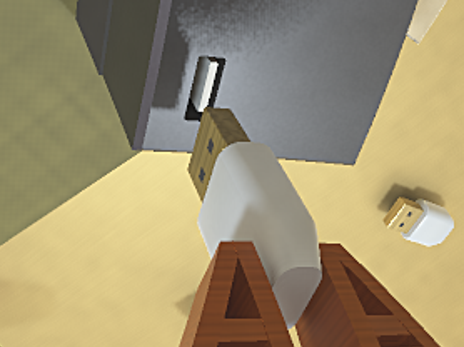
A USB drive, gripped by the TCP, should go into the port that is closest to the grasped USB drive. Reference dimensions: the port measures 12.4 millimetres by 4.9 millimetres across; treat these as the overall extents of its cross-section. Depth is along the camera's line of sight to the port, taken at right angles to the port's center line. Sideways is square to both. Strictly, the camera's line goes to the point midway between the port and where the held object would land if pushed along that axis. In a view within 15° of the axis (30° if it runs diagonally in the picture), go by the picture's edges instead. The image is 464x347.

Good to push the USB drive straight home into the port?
No. Shift the USB drive 3.6 mm right and 1.2 mm toward the camera. Then guide it straight in.
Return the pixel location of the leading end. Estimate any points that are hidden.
(208, 139)
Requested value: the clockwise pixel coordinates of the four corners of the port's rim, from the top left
(198, 55), (226, 58), (209, 122), (183, 120)
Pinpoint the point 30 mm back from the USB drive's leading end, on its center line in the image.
(278, 282)
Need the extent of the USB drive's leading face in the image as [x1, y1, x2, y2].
[186, 105, 231, 171]
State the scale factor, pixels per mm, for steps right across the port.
5.9
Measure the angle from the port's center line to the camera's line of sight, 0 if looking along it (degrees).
35 deg
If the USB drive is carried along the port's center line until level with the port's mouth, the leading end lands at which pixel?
(189, 105)
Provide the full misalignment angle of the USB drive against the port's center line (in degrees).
0 deg
